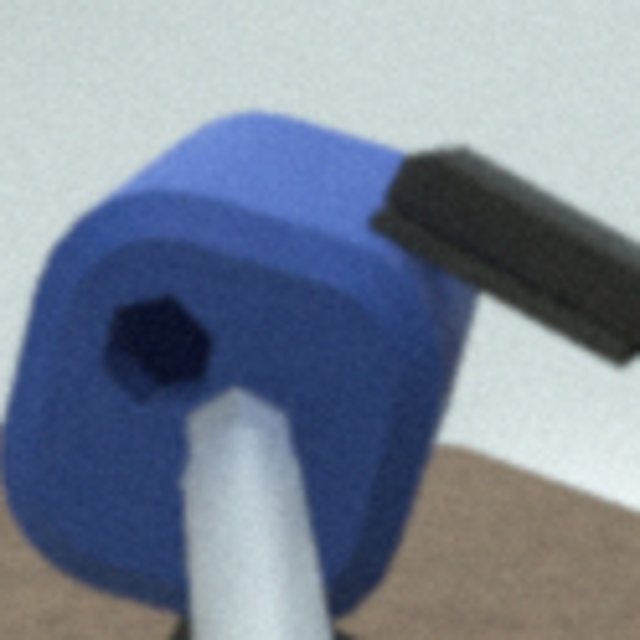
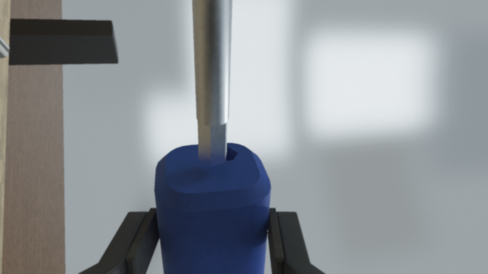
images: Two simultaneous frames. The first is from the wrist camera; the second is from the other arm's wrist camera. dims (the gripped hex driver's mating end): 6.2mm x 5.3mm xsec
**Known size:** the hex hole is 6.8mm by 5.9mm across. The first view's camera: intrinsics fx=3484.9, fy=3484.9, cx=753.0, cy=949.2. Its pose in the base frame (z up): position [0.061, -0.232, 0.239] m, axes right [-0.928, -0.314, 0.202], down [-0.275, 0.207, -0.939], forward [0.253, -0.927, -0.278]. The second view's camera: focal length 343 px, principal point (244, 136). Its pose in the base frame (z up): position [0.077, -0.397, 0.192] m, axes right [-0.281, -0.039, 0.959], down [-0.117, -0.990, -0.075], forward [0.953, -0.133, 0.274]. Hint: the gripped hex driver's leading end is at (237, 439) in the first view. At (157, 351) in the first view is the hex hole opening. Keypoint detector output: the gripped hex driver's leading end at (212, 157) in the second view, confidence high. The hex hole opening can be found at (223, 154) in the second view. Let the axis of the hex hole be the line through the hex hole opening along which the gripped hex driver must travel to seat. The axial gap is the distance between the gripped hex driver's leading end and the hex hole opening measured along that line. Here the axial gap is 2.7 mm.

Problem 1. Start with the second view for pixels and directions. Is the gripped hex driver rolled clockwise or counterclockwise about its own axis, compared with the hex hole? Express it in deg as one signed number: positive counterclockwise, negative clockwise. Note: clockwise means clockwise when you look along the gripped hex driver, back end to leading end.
+16

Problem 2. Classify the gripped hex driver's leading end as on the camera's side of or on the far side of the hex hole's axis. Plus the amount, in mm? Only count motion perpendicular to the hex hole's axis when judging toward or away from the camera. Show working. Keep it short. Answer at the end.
The second view: leading end at (212, 157), hex hole at (223, 154)
The first view: leading end at (237, 439), hex hole at (157, 351)
Let g be the gap along the axis, d the offset away from the second view's camera, and s the offset to the right in the second view
s ≈ -2.3 mm
In the second view it looks -0.8 mm out along the axis: 0.86 g + 0.51 d + 0.01 s = -0.8
In the first view it looks 6.4 mm across the axis (right is positive): -0.94 d - 0.33 s = 6.4
Solving: g = 2.7 mm, d = -6.0 mm
=> camera's side, 6.0 mm

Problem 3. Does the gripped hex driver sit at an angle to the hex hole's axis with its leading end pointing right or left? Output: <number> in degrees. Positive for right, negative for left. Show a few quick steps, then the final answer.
Leading end at (212, 157)
30 mm back along its center line: (212, 7)
If it were straight, that would be at (210, 1)
The difference has a component of 2.4 px right
At about 6.31 px/mm, that's 2.4 / 6.31 = 0.4 mm
Its back end leans asin(0.4 / 30) = 1° that way, so its leading end points left
=> -1

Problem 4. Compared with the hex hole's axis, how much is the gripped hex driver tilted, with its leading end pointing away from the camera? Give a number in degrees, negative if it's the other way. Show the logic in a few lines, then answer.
If it were straight, the gripped hex driver would be seen about 59° from end-on
It's seen about 50° from end-on
Its back end leans 59 - 50 = 9° towards the camera, so its leading end points away from the camera
=> +9
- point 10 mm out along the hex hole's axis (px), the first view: (131, 381)
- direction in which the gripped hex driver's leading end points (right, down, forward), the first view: [-0.16, -0.36, 0.92]
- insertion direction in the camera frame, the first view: [-0.02, -0.32, 0.95]
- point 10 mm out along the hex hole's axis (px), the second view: (223, 113)
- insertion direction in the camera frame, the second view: [-0.03, 0.89, 0.46]
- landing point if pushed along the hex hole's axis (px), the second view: (213, 168)
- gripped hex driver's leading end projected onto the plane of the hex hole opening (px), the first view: (242, 431)

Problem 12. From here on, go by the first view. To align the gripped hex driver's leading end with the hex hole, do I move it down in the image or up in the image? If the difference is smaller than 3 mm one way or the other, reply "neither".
up

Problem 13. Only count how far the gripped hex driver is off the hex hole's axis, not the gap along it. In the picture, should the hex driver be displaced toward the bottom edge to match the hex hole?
No

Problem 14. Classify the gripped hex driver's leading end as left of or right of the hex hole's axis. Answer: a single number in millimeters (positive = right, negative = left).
+4.6

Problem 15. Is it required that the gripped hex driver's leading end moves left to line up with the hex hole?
yes
